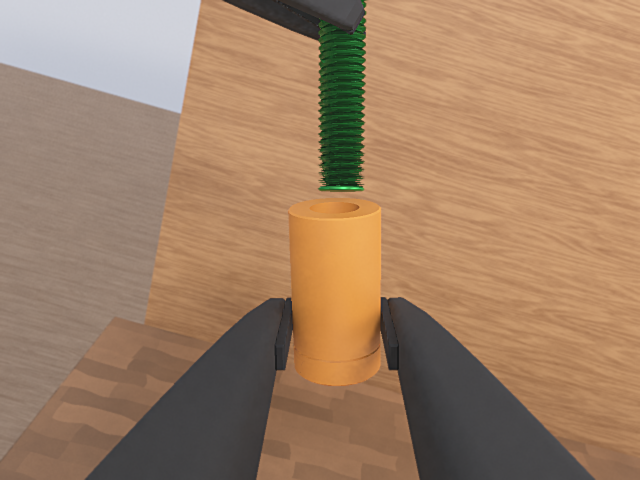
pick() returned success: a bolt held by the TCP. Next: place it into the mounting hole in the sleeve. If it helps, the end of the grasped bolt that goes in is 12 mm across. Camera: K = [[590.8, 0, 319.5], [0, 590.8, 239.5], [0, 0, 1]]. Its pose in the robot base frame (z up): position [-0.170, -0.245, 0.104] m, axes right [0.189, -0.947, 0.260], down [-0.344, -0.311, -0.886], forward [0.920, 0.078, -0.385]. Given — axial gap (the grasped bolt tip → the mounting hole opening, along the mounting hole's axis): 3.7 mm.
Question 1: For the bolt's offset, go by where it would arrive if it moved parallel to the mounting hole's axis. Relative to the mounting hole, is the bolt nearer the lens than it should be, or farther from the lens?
Farther
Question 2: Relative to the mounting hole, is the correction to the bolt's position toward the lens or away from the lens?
Toward the lens
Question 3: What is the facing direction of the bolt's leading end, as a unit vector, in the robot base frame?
[-0.31, -0.30, -0.90]
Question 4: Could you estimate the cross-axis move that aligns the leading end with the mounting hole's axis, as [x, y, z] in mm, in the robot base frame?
[-2.3, 1.4, -0.3]
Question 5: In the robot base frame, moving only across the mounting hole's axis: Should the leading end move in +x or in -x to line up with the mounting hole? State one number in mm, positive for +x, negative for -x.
-2
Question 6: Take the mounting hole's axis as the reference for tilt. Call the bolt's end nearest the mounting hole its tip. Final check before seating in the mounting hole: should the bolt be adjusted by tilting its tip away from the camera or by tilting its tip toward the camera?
It should be adjusted by tilting its tip 14° away from the camera.
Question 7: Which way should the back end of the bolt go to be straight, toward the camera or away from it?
Toward the camera, by 14°.
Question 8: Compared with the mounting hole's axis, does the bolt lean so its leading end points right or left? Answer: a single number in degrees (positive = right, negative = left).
-1
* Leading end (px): [341, 191]
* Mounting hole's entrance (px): [334, 207]
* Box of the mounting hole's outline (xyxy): [309, 201, 359, 213]
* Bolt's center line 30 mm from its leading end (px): [342, 69]
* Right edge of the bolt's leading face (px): [364, 191]
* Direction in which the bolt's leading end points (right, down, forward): [-0.01, 1.00, 0.04]
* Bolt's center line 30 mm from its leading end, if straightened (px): [339, 65]
